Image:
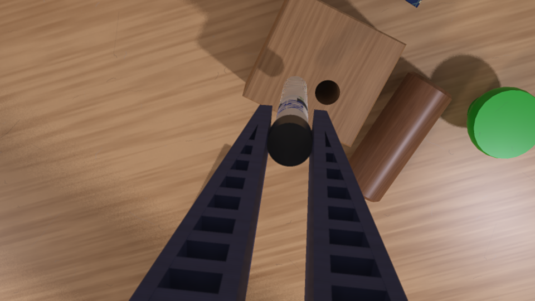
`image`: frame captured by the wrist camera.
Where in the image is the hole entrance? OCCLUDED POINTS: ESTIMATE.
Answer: x=327, y=92
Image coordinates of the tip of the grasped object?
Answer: x=295, y=87
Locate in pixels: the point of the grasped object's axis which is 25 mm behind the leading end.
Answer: x=294, y=96
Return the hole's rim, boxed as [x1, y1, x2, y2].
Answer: [314, 80, 340, 104]
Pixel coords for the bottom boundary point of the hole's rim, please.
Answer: x=327, y=104
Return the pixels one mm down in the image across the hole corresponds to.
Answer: 1.9
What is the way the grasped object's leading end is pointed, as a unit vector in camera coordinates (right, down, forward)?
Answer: [0.07, -0.29, 0.95]
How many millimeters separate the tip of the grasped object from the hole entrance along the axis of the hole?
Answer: Can't tell exactly when looking along the axis: probably 0 to 29 mm. A look from the side would settle it.
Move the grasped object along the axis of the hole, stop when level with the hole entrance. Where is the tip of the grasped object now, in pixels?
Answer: x=293, y=82
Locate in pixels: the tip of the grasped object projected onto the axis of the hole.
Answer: x=331, y=98
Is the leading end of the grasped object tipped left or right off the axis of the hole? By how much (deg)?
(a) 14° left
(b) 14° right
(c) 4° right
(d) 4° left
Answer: c
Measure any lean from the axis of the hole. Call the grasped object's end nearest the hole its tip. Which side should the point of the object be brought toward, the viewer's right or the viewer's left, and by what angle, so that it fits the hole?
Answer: The viewer's left, 4°
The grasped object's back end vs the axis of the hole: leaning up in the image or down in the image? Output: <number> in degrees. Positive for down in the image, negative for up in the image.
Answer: 1
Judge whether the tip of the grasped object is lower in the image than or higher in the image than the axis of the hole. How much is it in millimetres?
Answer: 5.4 mm higher
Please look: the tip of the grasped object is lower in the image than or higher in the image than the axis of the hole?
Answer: higher
